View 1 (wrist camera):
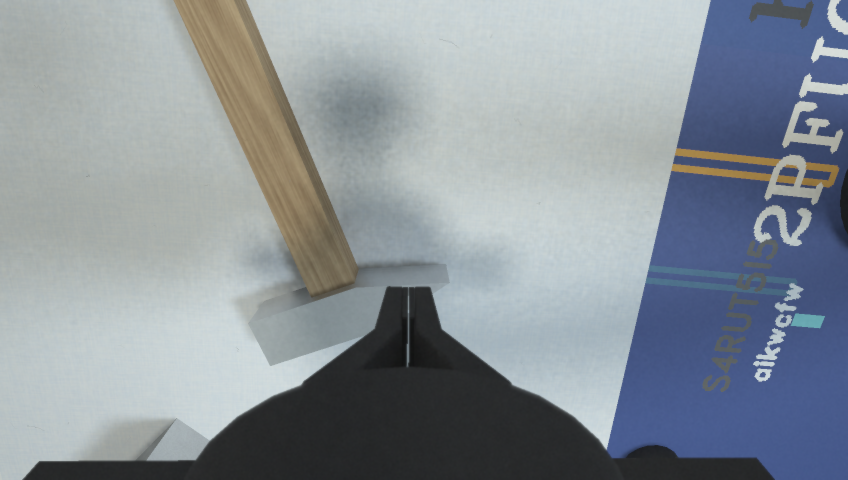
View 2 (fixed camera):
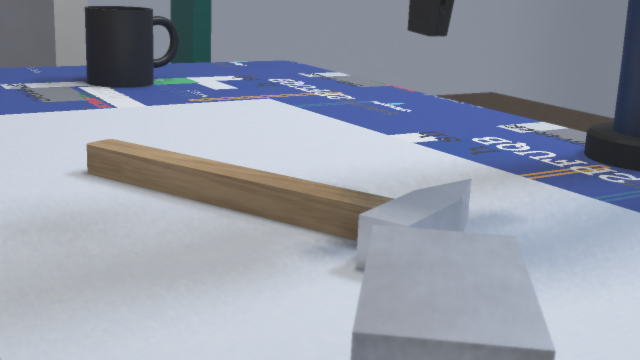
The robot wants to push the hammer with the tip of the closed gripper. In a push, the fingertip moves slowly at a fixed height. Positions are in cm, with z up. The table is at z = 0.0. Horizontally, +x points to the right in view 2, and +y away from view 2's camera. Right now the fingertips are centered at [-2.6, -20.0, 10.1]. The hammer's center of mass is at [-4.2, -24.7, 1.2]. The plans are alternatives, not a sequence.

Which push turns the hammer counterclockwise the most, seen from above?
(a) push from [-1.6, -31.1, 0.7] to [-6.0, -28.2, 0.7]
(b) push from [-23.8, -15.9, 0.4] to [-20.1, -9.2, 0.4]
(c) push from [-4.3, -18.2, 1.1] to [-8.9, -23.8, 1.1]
(c)

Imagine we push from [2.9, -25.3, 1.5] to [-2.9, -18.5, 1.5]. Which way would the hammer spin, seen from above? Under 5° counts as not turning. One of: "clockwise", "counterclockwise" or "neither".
counterclockwise

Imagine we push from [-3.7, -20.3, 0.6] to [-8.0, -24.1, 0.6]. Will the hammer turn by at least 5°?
Yes.
